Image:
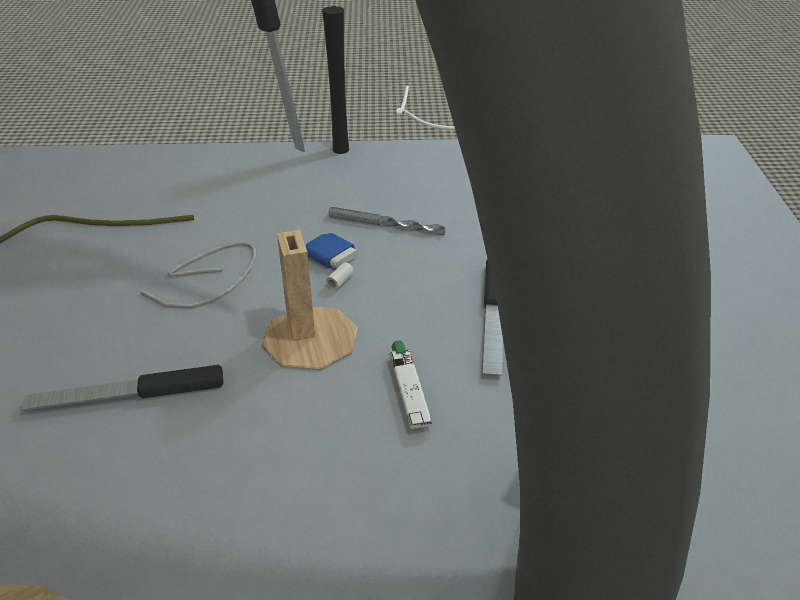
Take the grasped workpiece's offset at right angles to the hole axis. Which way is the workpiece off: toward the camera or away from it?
Away from the camera, 2 mm.
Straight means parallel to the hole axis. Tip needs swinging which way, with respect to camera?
Away from the camera.
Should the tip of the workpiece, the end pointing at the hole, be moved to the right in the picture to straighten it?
No
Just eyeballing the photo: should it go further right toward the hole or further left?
It should go further left.
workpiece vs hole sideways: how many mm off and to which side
11 mm, right
